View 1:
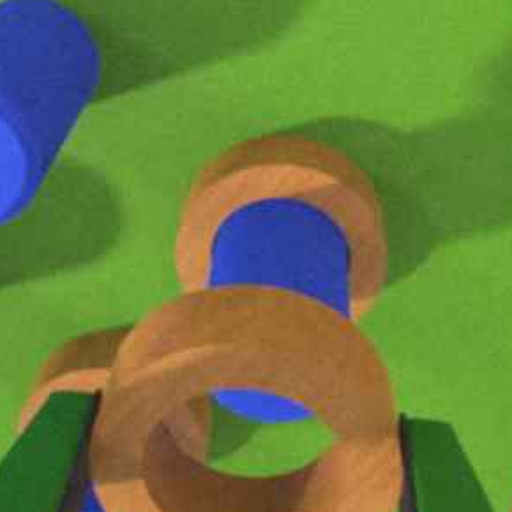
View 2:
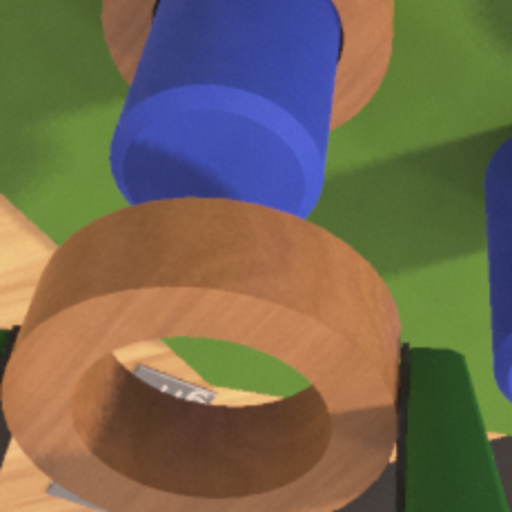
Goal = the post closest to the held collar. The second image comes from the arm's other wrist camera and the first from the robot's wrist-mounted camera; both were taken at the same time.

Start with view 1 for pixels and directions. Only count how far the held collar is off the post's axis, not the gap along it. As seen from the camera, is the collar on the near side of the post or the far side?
near

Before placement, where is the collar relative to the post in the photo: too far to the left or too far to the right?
It's too far to the left.

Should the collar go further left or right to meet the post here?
right
